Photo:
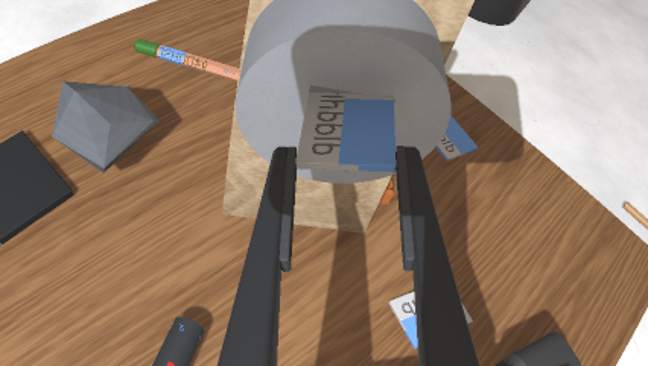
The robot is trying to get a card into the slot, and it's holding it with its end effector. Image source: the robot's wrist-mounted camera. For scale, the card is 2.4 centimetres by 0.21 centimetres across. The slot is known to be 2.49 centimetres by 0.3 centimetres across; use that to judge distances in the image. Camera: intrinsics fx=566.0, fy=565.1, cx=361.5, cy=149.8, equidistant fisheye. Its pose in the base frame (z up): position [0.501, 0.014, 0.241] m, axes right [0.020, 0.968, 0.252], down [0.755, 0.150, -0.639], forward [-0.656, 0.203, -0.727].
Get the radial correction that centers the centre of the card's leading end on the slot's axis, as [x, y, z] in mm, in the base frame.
[0.0, 0.5, -0.7]
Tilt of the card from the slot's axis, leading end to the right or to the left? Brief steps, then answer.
Leading end at [351, 96]
30 mm back along its center line: [345, 162]
If it were straight, that would be at [352, 179]
The difference has a component of 5.9 px to the left
At about 4.08 px/mm, that's 5.9 / 4.08 = 1.4 mm
Its tail end leans asin(1.4 / 30) = 3° that way, so its leading end points to the right
Final answer: Right
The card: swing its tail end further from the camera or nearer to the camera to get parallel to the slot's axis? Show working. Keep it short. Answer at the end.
If it were straight, the card would be seen about 44° from end-on
It's seen about 32° from end-on
Its tail end leans 44 - 32 = 12° nearer to the camera, so its leading end points further from the camera
Final answer: Further
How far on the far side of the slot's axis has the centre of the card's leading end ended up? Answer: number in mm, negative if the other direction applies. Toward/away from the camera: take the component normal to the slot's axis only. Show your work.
Leading end at [351, 96], slot at [352, 96]
Gap along the axis ≈ 0.9 mm
Pushed straight in, it lands at [351, 94]
Its miss has a component of 2.1 px nearer to the camera
Scale that way ≈ 2.54 px/mm
Offset = 2.1 / 2.54 = 0.8 mm
Final answer: -0.8
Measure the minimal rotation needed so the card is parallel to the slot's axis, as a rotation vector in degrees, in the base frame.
[0, 10, 6]
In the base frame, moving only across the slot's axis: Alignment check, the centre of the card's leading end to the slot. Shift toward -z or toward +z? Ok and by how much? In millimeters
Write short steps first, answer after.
Move to the right ≈ 0.3 mm, along [0.00, 0.97, 0.25]
Move further from the camera ≈ 0.8 mm, along [0.00, 0.25, -0.97]
z: 0.3 × 0.25 + 0.8 × -0.97 = -0.7 mm
Final answer: 0.7 mm -z
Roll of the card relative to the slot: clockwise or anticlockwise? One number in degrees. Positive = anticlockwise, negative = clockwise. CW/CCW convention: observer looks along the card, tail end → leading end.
+14
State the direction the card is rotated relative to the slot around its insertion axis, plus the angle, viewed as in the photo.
counterclockwise, 14°
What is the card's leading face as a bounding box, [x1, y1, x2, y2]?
[309, 92, 393, 100]
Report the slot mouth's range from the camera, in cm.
16.2 cm
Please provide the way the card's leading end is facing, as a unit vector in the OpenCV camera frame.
[0.03, -0.61, 0.79]
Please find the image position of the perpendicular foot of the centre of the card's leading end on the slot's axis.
[352, 98]
